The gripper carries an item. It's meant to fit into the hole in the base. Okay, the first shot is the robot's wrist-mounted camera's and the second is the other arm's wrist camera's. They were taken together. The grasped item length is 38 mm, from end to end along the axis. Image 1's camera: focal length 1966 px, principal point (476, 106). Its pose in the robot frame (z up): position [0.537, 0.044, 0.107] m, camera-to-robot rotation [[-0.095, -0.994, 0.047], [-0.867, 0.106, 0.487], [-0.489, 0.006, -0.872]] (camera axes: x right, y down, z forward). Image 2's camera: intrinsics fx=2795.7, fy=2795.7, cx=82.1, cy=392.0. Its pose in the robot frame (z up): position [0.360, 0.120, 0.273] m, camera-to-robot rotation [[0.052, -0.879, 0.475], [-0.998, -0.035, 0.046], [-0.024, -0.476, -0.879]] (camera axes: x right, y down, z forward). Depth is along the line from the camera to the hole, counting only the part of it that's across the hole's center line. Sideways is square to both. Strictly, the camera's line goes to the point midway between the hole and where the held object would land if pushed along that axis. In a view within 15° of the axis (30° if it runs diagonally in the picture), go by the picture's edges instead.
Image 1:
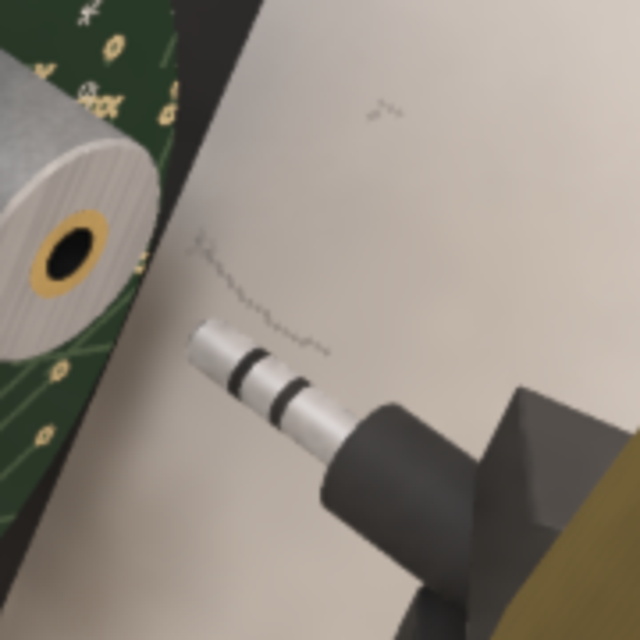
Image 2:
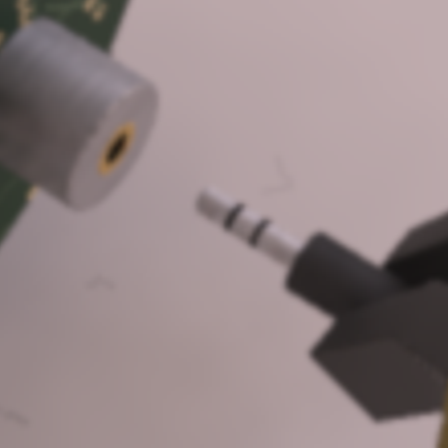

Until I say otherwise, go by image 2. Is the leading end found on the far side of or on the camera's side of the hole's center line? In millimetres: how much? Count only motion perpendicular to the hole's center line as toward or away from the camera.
far side, 0.5 mm
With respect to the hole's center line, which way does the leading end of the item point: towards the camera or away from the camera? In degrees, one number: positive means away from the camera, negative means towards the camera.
0
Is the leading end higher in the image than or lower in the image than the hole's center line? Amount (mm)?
higher, 0.4 mm
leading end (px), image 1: (200, 336)
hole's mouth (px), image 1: (69, 253)
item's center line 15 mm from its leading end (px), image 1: (375, 465)
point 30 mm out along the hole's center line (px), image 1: (410, 506)
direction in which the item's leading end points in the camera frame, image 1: [-0.77, -0.47, 0.43]
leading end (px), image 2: (202, 197)
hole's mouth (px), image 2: (116, 148)
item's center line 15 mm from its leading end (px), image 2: (311, 265)
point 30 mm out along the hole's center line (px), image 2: (332, 283)
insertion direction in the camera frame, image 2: [-0.80, -0.52, 0.31]
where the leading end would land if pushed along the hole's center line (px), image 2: (119, 146)
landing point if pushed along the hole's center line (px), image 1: (75, 245)
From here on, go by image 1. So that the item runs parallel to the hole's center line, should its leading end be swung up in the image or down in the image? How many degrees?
0°
